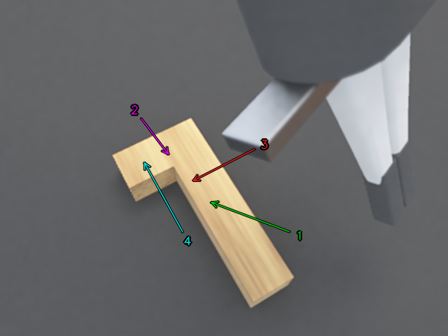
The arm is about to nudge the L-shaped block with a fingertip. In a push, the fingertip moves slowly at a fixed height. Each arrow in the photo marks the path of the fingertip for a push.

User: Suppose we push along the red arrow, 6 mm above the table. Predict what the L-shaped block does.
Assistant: It slides, and turns counterclockwise by about 25° (seen from above).
